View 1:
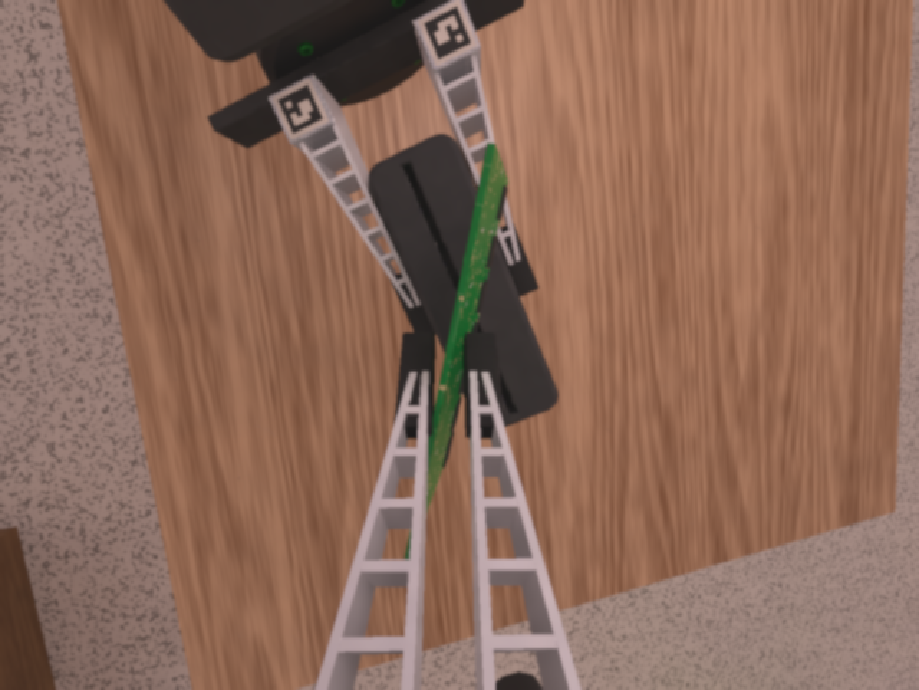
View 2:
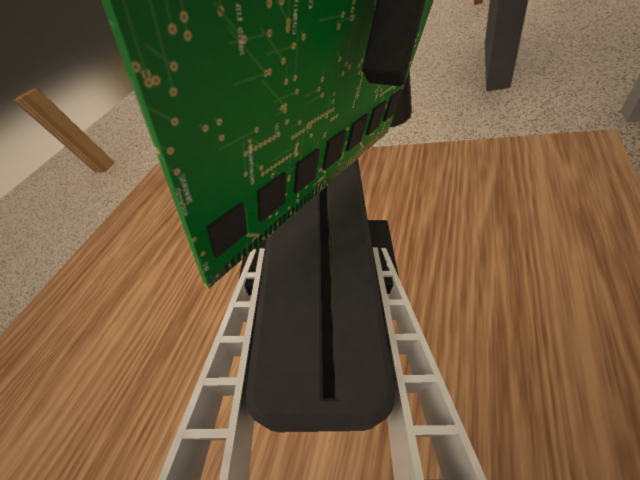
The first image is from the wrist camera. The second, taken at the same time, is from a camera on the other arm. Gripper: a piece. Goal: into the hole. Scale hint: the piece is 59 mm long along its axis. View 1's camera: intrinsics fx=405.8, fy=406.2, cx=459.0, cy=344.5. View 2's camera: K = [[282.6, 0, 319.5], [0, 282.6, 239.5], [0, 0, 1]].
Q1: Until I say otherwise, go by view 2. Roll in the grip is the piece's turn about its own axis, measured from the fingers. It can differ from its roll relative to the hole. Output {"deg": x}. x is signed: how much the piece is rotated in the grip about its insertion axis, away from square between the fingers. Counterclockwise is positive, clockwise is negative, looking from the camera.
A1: {"deg": -11}
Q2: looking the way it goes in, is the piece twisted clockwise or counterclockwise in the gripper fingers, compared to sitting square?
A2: clockwise
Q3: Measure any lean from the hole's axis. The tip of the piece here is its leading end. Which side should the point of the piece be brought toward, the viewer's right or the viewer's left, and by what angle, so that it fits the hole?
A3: The viewer's right, 8°
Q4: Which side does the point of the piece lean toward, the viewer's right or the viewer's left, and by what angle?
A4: The viewer's left, 8°
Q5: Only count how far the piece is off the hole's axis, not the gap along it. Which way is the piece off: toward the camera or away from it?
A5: Away from the camera, 11.5 mm.
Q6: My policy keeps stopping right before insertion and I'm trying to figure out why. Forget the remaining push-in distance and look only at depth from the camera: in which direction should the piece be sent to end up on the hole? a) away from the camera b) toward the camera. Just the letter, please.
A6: b
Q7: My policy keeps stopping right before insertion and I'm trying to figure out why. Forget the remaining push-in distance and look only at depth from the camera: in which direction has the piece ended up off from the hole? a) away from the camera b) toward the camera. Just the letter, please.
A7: a
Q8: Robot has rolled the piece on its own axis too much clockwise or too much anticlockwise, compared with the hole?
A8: clockwise
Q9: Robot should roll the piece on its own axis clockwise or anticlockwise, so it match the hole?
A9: anticlockwise
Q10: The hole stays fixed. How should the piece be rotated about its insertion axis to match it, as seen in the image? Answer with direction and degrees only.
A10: counterclockwise 35 degrees
